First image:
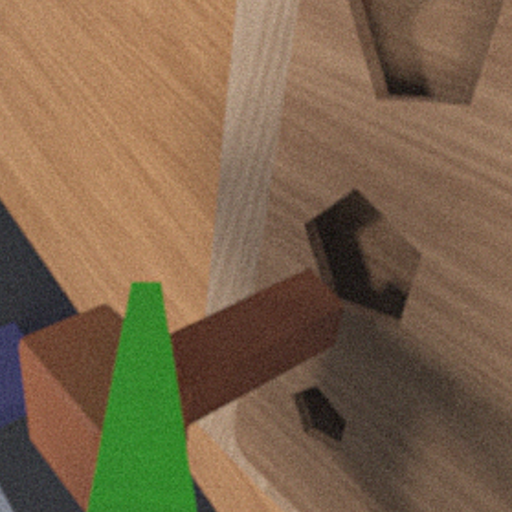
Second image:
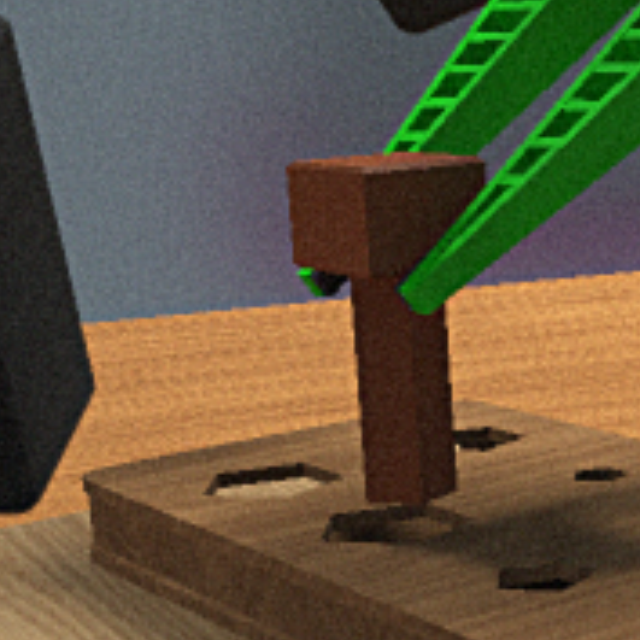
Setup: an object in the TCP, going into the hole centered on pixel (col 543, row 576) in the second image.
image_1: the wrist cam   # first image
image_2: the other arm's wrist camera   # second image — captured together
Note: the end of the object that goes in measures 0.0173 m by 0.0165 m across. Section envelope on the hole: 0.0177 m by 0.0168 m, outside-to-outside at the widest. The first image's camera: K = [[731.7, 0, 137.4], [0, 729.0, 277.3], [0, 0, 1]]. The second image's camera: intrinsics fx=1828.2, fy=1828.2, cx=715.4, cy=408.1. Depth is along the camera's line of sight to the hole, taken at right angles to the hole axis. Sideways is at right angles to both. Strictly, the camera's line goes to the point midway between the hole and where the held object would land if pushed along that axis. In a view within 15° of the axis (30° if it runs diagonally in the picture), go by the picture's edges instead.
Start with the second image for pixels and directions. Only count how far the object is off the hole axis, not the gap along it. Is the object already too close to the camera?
No

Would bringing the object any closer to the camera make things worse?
No

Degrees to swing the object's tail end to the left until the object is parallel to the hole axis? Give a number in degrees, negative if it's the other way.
0
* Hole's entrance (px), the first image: (318, 417)
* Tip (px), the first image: (313, 306)
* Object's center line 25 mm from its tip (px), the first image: (222, 353)
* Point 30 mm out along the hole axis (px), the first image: (225, 474)
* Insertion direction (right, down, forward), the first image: [0.82, -0.34, 0.46]
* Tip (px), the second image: (408, 493)
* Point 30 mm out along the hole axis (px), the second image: (533, 406)
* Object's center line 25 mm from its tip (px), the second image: (399, 361)
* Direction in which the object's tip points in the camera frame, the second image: [0.03, 0.98, 0.21]
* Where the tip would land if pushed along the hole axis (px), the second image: (411, 536)
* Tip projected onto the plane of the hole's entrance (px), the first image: (340, 292)

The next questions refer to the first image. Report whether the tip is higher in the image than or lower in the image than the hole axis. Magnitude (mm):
22.0 mm higher

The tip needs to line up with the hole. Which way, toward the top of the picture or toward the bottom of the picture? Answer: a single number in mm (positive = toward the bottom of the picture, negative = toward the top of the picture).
22.0

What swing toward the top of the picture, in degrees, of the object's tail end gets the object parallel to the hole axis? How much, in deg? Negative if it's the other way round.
0
